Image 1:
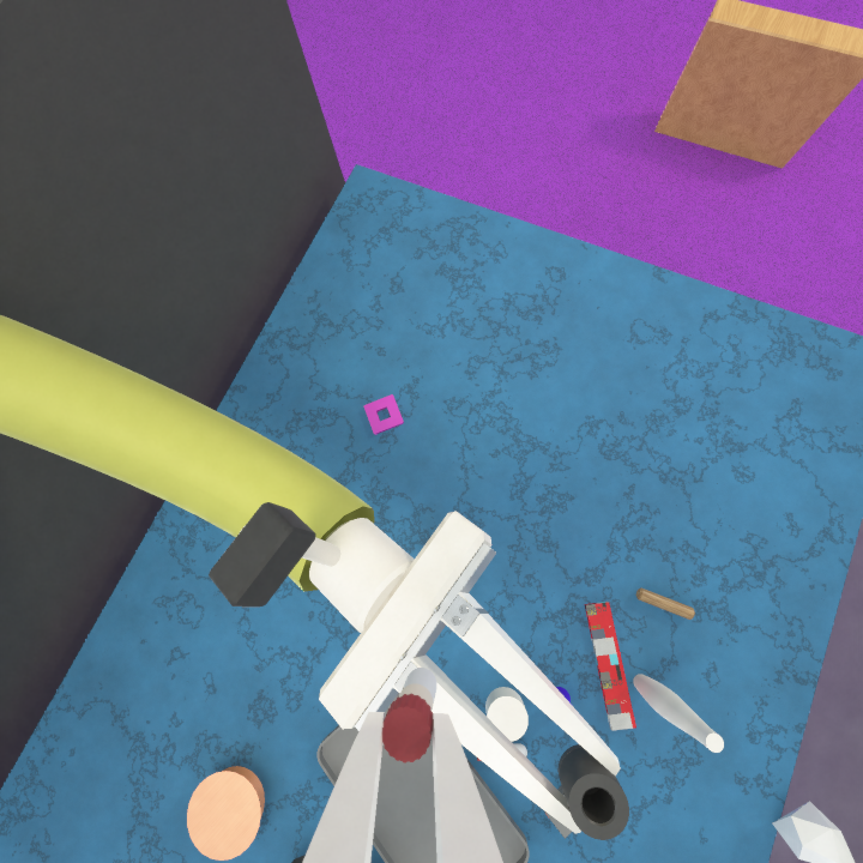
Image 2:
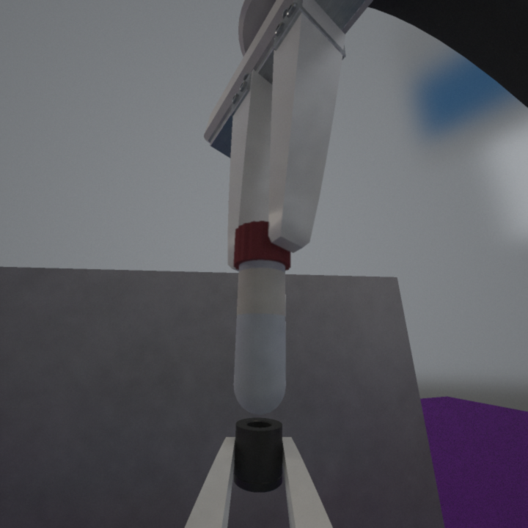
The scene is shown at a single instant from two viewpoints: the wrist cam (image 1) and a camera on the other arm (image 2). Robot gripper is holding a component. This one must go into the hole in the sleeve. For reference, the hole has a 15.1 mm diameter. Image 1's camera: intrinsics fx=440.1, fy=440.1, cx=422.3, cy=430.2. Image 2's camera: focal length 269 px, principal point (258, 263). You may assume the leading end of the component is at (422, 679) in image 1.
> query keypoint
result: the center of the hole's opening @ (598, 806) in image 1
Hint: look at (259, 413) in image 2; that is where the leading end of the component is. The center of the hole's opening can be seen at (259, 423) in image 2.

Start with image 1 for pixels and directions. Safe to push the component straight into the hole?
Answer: Not yet. Shift the component 72.2 mm right and 72.7 mm away from the camera. Then slide it straight in.
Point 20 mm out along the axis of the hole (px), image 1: (611, 835)
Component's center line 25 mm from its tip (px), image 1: (415, 702)
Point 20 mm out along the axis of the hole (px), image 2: (259, 387)
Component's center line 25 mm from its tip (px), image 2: (261, 318)
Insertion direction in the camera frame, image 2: [-0.02, 0.96, -0.29]
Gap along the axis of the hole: 27.8 mm
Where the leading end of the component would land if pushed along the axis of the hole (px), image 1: (429, 660)
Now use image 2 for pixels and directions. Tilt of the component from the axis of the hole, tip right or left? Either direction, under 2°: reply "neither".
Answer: neither
